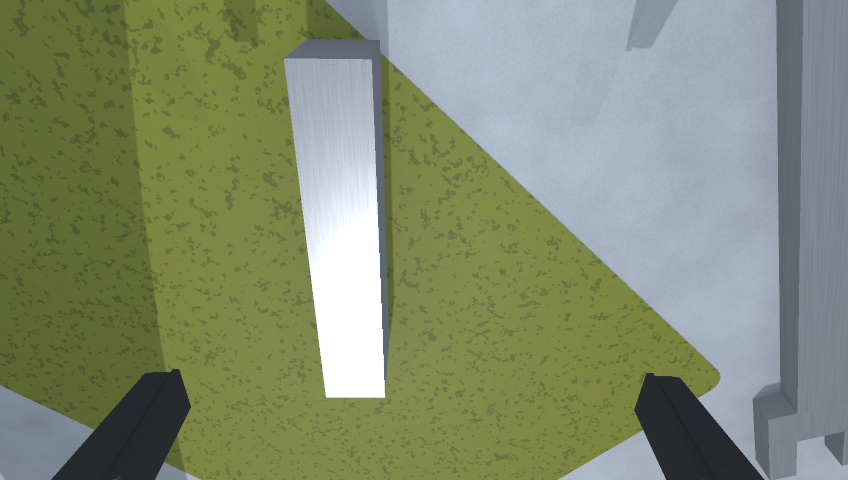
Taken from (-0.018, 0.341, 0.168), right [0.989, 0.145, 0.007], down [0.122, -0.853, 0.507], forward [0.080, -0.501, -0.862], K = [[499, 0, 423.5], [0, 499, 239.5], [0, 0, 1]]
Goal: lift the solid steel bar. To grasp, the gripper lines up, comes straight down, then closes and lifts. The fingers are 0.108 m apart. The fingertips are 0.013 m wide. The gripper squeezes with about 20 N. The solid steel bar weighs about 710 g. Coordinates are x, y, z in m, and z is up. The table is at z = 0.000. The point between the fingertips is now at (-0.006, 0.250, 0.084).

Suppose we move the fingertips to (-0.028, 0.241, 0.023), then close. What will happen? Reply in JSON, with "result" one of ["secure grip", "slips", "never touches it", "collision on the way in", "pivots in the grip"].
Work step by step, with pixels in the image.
Open fingertips: (195, 266) and (504, 270)
Their height above the table: 0.023 m
Way in: clear.
The fingers overlap it by 0.009 m from their tips.
Width at the pads: 0.022 m
Once gripped, the pads press on it head-on.
Weight: about 710 g
Center of mass: (350, 237), 0.009 m horizontally from the middle of where it's gripped
The pads can hold that.
Answer: {"result": "secure grip"}

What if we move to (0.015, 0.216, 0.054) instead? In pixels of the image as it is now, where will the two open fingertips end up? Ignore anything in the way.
(300, 398) and (629, 400)

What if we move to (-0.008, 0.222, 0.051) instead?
(231, 372) and (566, 375)
